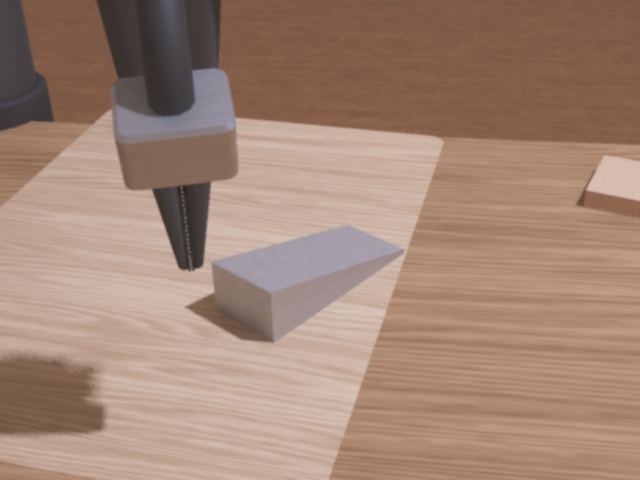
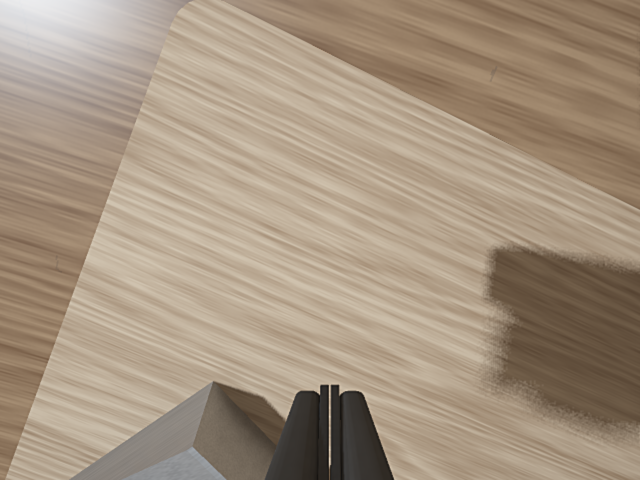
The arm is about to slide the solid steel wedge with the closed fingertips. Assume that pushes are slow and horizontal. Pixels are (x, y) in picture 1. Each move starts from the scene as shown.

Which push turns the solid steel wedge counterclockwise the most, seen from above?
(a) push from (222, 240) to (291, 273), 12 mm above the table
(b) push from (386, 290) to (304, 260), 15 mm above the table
(b)

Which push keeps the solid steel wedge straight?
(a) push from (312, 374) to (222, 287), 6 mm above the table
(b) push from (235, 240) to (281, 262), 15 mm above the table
(b)

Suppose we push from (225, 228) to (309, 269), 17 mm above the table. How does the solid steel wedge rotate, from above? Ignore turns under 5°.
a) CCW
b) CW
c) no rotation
b

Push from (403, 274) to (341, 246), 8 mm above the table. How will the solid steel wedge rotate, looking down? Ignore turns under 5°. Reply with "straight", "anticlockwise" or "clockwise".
anticlockwise

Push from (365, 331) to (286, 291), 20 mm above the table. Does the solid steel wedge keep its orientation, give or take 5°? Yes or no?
No

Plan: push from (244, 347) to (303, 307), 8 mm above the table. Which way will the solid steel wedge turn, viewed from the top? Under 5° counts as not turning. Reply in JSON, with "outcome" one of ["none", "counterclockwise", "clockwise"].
{"outcome": "counterclockwise"}

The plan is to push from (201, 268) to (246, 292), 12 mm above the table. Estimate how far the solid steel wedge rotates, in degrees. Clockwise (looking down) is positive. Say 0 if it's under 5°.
-18

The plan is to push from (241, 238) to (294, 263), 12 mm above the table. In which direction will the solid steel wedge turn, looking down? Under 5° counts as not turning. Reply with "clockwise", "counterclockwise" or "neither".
clockwise

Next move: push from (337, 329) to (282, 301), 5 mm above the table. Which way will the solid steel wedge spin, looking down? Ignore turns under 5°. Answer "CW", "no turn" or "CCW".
CW

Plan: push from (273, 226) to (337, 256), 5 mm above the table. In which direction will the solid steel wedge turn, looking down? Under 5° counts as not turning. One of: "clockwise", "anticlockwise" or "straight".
clockwise
